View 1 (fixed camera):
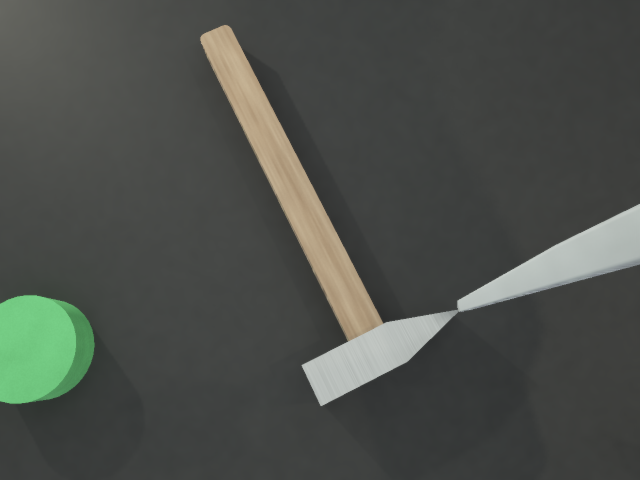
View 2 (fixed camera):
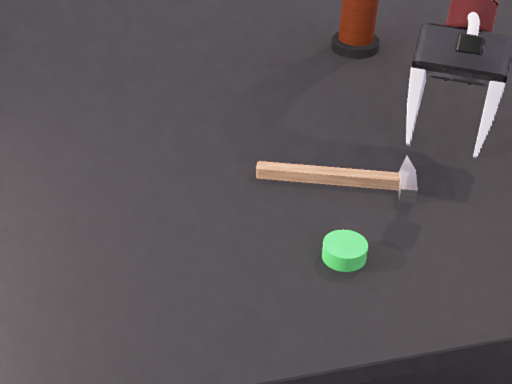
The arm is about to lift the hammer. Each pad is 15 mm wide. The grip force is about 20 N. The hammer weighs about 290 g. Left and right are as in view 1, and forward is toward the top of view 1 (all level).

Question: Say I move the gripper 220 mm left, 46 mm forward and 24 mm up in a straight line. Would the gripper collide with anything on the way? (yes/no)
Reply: no
